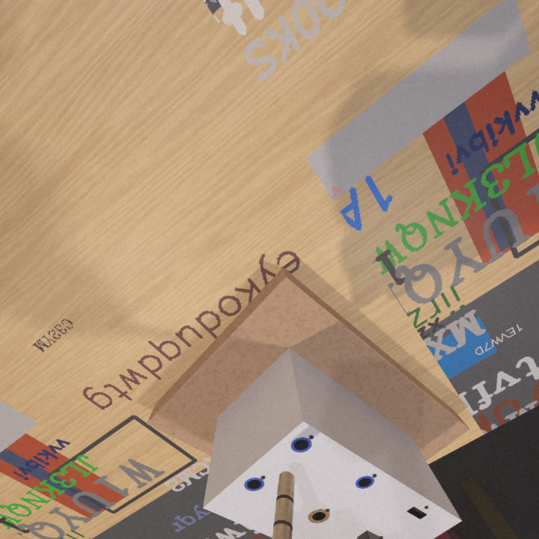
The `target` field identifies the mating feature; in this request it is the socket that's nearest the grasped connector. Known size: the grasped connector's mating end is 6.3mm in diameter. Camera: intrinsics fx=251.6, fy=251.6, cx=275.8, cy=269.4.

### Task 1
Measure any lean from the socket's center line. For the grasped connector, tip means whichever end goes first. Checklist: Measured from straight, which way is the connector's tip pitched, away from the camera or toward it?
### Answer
The tip is pitched 6° away from the camera.
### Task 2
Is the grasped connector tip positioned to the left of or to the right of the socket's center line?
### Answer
left
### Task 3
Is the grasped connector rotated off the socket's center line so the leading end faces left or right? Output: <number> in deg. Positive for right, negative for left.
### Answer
11
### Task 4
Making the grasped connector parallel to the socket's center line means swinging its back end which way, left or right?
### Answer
right
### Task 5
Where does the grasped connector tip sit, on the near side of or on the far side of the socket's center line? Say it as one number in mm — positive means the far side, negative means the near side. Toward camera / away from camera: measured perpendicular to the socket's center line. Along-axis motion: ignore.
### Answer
1
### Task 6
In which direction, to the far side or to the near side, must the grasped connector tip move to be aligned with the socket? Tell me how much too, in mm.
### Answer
near side, 1 mm
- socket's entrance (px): [301, 444]
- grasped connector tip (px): [287, 475]
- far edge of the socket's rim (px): [302, 450]
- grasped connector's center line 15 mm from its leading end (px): [283, 521]
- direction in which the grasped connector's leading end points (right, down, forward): [0.12, -0.25, 0.96]
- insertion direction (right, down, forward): [-0.07, -0.33, 0.94]
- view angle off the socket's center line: 55 degrees
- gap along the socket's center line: 10 mm
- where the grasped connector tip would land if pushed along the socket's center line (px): [284, 448]
